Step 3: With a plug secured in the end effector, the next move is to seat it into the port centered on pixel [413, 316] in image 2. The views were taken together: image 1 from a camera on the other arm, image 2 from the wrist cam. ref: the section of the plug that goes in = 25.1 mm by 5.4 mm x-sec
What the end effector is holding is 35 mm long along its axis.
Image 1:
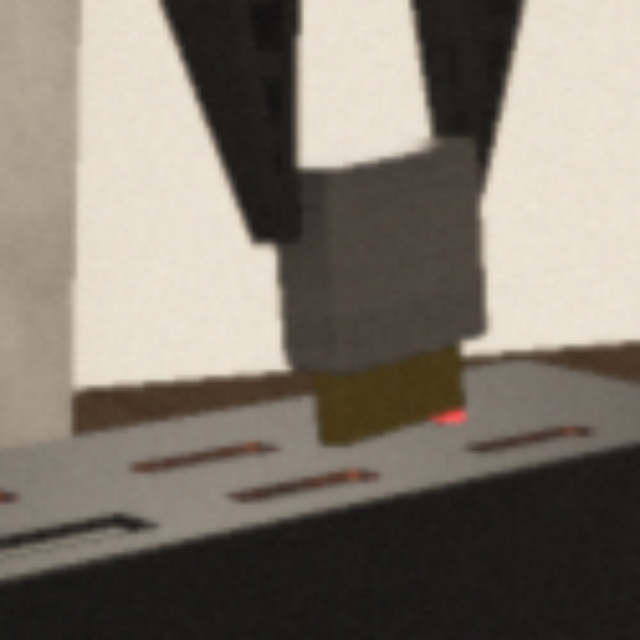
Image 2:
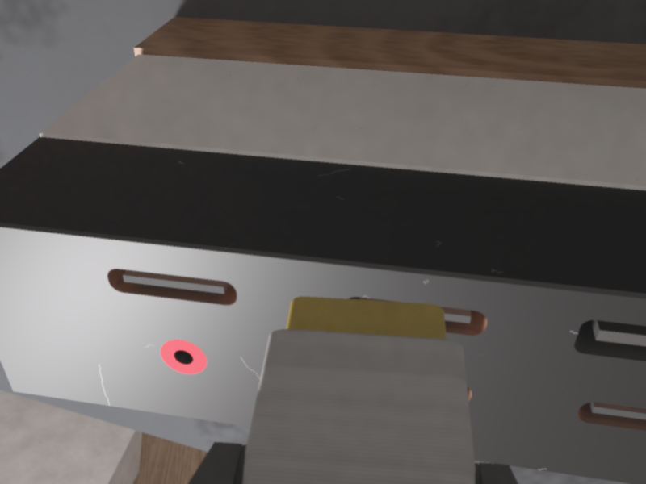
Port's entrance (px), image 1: (305, 485)
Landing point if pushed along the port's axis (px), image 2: (372, 279)
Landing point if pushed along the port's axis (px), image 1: (389, 488)
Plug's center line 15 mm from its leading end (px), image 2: (362, 385)
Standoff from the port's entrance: 8.3 mm
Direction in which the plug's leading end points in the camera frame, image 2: [0.09, -0.65, 0.76]
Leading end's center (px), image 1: (393, 426)
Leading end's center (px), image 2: (366, 310)
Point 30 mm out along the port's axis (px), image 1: (317, 255)
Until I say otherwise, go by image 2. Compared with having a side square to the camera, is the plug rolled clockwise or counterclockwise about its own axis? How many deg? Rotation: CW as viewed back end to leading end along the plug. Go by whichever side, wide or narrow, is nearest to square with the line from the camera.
0 deg
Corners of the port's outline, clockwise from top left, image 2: (343, 295), (489, 312), (483, 337), (342, 319)
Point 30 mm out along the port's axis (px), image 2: (402, 457)
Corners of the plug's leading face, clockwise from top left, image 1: (310, 444), (441, 404), (472, 408), (341, 449)
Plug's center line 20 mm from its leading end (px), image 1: (382, 271)
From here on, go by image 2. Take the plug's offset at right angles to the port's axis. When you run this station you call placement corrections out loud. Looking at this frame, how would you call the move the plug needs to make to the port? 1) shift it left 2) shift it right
2
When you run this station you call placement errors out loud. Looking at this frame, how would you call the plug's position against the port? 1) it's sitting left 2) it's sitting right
1
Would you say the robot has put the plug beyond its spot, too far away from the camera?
No
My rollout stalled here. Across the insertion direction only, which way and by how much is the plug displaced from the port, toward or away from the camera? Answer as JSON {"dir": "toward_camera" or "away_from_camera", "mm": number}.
{"dir": "toward_camera", "mm": 7.1}
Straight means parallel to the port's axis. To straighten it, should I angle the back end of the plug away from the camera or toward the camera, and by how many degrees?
Toward the camera, 5 degrees
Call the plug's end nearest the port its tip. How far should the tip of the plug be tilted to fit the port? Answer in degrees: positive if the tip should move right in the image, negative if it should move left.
+5°
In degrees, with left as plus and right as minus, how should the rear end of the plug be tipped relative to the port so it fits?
+5°
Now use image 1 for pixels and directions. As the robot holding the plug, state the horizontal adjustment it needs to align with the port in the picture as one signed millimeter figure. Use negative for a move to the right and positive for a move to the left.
+10.7 mm
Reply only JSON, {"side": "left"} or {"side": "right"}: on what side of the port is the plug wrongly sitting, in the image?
{"side": "right"}
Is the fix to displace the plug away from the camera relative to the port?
No
